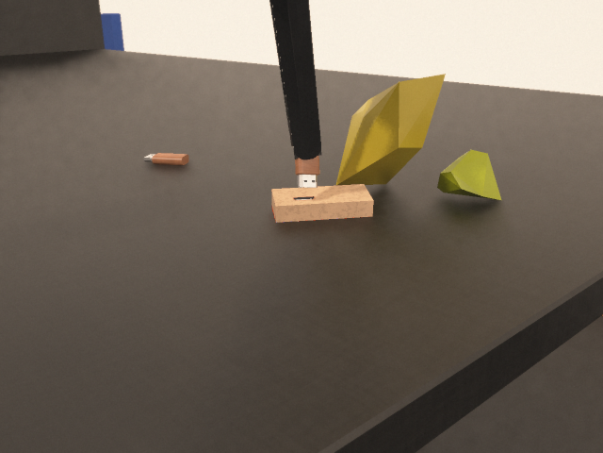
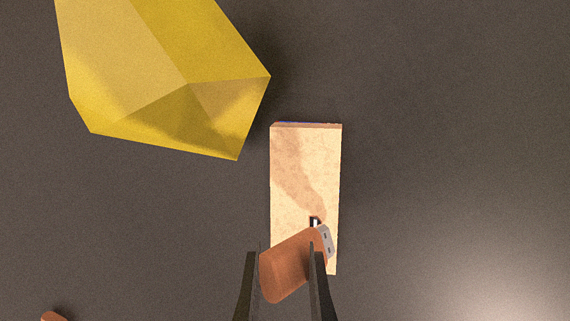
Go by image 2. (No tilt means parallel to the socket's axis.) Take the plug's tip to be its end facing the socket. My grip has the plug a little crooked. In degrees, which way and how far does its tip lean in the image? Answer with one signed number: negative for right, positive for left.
-29°
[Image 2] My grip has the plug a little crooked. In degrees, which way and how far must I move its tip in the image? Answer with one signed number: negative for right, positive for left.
29°
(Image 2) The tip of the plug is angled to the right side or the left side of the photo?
It is angled to the right side.
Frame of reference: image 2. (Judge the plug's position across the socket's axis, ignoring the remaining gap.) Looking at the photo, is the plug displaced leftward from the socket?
No
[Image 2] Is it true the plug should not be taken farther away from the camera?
No
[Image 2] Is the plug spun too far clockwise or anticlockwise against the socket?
anticlockwise
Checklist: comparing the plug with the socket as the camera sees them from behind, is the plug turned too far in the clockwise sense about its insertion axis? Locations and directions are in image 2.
No
